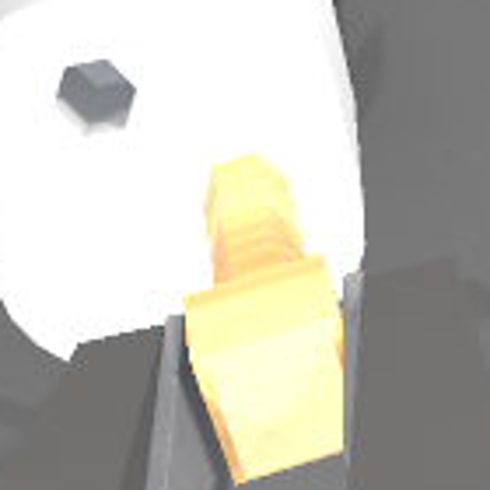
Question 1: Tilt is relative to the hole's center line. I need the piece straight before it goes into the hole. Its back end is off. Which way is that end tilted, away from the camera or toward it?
Away from the camera.
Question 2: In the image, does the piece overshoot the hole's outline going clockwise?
No.
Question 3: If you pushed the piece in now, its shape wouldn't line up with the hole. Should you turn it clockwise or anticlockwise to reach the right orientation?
Turn it clockwise.
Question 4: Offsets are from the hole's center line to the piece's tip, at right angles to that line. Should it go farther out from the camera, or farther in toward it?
Farther in toward the camera, 1.6 mm.
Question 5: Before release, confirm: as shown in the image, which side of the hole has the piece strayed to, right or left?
Right
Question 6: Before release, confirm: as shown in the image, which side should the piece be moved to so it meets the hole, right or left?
Left
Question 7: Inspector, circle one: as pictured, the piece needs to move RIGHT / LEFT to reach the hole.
Left
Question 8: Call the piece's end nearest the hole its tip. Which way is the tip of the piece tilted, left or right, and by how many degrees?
Left, 7 degrees
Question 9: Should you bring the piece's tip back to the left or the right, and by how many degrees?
The right, 7°
